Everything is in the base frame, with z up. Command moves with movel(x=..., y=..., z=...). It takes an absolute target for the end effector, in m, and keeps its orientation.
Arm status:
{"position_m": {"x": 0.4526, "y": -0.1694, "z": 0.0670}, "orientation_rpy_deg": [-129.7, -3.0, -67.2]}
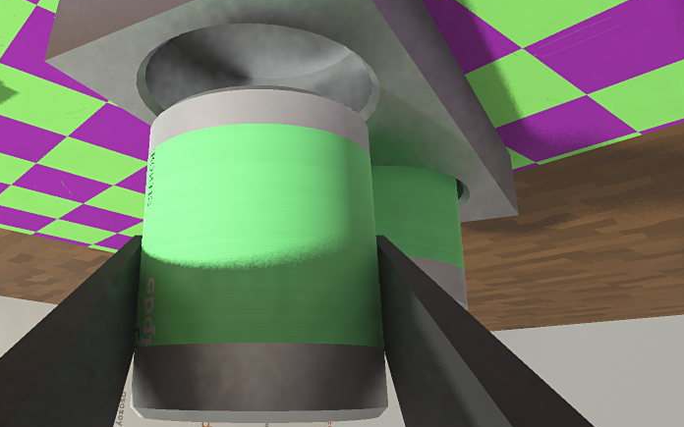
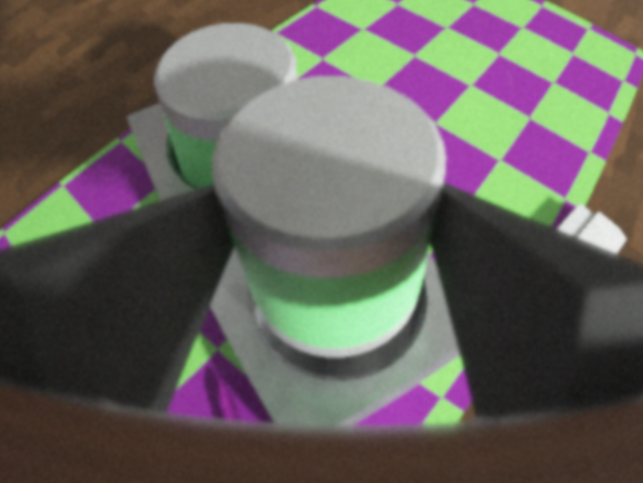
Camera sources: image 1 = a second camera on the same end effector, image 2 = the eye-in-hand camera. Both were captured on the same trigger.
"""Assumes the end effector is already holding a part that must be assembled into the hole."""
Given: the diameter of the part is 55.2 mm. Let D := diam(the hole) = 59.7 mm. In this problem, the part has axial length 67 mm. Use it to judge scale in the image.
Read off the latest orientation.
[-129.7, -3.0, -67.2]
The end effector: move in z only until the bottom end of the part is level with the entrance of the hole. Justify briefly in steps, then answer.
Now at {"x": 0.4526, "y": -0.1694, "z": 0.0670}
Move by {"x": 0.0000, "y": 0.0000, "z": -0.0101}
x: 0.4526 + 0.0000 = 0.4526
y: -0.1694 + 0.0000 = -0.1694
z: 0.0670 - 0.0101 = 0.0569
Answer: movel(x=0.4526, y=-0.1694, z=0.0569)
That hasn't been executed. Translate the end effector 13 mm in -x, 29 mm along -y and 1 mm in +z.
movel(x=0.4396, y=-0.1984, z=0.0680)
